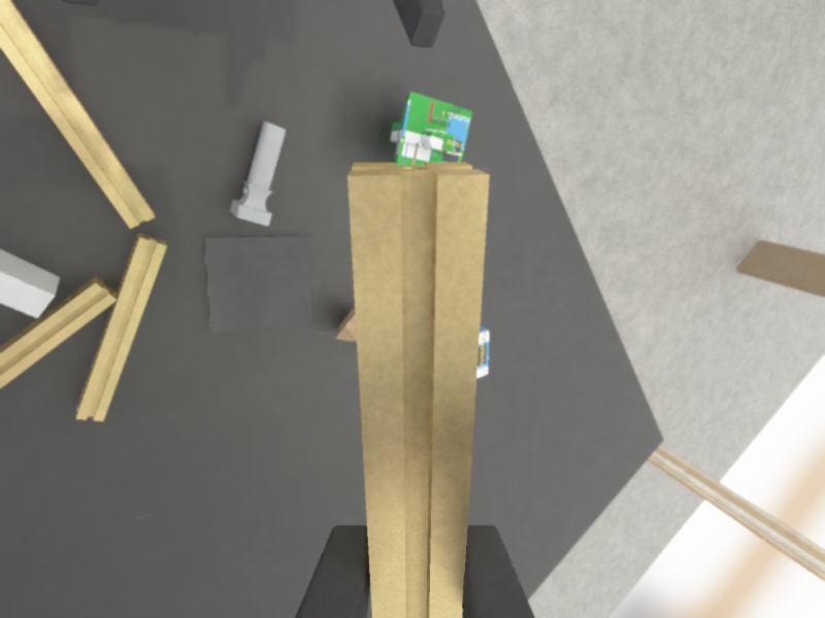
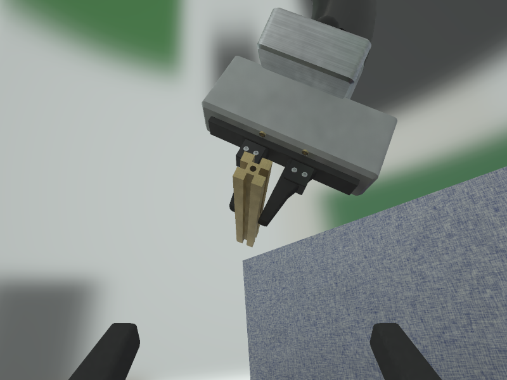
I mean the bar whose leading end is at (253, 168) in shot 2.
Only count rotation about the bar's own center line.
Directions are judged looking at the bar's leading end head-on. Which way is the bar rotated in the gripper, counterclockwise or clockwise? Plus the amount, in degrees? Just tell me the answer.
Counterclockwise, 4.4°
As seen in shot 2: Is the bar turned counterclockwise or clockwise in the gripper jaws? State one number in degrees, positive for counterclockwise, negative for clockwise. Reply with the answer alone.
4.4
